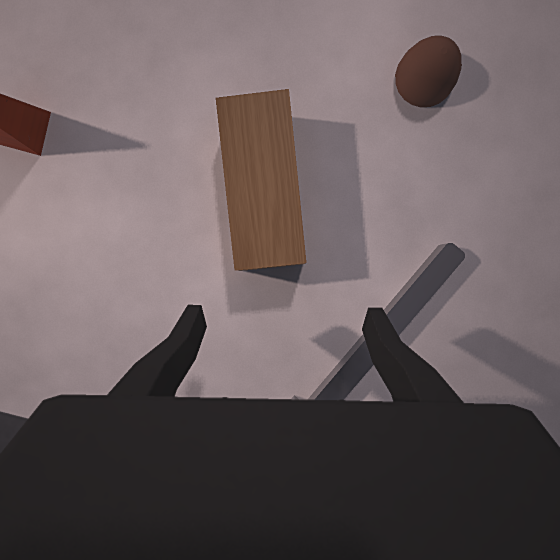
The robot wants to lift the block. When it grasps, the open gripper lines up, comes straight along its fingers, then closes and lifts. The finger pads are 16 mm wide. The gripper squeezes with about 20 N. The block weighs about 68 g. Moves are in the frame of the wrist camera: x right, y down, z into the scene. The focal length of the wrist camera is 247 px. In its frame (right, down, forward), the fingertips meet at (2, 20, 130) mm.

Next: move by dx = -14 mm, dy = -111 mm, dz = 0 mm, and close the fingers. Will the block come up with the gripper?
No.
